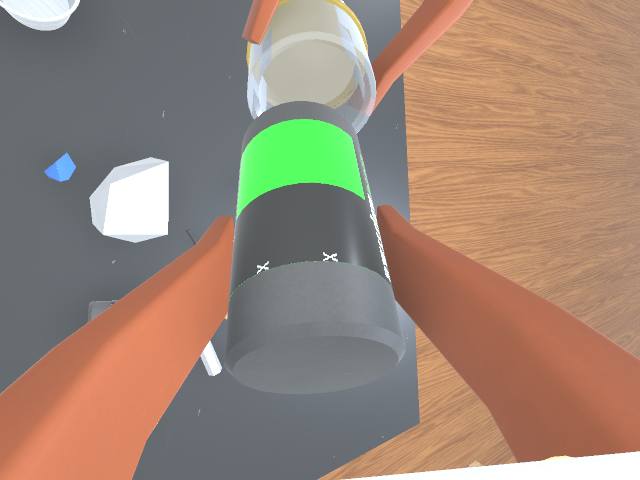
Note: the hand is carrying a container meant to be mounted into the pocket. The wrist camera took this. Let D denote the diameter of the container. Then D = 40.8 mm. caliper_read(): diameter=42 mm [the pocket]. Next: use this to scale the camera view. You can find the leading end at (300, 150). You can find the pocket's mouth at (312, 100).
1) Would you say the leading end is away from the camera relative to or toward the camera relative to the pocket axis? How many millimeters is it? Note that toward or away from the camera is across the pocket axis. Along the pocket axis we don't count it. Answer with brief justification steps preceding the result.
Leading end at (300, 150), pocket at (312, 100)
Gap along the axis ≈ 26.7 mm
Pushed straight in, it lands at (297, 108)
Its miss has a component of 6.3 px away from the camera
Scale that way ≈ 2.29 px/mm
Offset = 6.3 / 2.29 = 2.8 mm
So: 2.8 mm away
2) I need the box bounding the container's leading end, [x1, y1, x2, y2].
[248, 103, 352, 188]
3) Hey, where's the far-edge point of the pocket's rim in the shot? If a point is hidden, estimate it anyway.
(315, 144)
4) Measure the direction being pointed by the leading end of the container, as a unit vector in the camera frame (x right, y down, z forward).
[-0.08, -0.79, 0.61]
